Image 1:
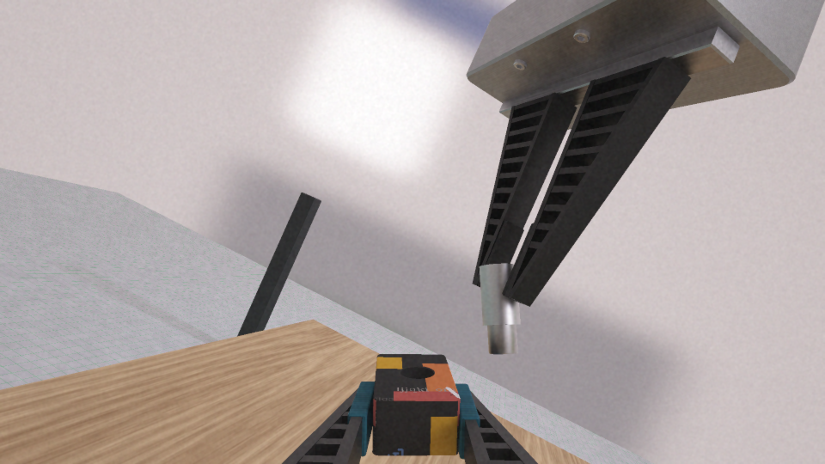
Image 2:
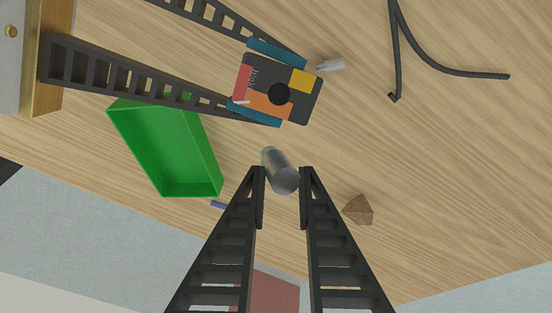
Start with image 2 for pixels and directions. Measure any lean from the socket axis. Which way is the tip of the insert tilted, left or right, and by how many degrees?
Left, 16 degrees
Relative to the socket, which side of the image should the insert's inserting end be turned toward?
Right
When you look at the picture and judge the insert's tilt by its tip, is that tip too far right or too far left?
The tip is too far left.
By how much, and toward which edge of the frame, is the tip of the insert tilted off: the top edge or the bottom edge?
3° toward the top edge
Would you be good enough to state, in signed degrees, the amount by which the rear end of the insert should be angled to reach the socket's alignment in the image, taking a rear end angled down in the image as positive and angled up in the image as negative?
-3°
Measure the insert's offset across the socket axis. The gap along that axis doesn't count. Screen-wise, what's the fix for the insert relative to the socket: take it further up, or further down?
Take it further up on the screen.
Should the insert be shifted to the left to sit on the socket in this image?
No
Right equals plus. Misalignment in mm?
-5 mm
